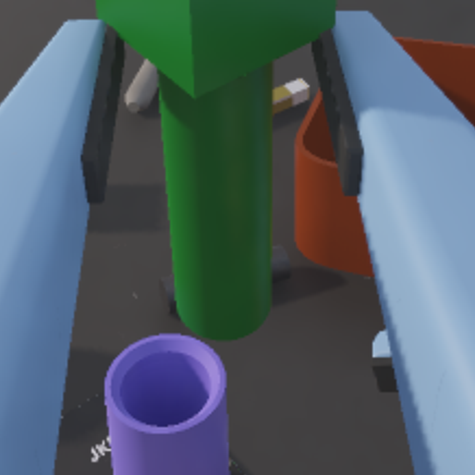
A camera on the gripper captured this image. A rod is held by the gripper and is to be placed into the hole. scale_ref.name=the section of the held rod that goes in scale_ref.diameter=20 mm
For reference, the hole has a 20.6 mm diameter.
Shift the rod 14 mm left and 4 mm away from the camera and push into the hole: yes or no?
No. Swing the rod's tail end 10° away from the camera, pivoting on its tip. Then make that move, and slide it straight in.

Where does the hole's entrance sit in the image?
(165, 380)

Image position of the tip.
(223, 298)

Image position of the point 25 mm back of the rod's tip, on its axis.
(220, 212)

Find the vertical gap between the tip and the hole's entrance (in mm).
25

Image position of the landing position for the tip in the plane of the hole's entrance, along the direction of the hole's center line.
(227, 389)

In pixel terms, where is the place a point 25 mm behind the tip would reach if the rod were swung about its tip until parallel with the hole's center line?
(219, 197)

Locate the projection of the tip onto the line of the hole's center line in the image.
(158, 291)
